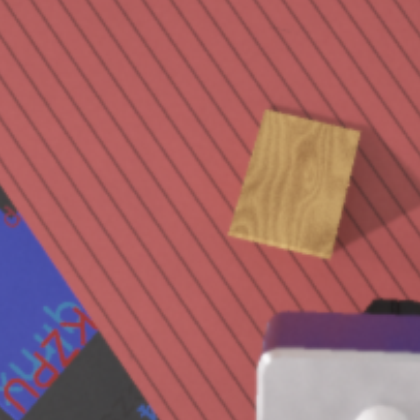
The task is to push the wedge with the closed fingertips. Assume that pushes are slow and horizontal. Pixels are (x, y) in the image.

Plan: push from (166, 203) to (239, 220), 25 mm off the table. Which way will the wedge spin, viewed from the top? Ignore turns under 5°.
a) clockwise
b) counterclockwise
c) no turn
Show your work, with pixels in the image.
In the image, it goes mostly right.
The center of mass is at (293, 198).
The push's line passes below the center of mass.
Pushing right, below the center of mass, turns it counterclockwise.
Answer: b
